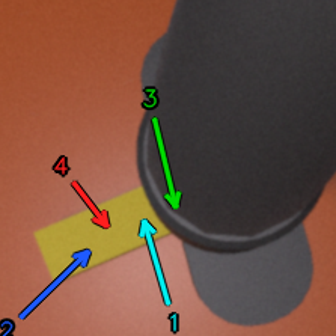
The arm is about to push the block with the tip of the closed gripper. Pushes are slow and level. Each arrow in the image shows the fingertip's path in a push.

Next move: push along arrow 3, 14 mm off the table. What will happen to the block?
It slides, and turns clockwise by about 25° (seen from above).
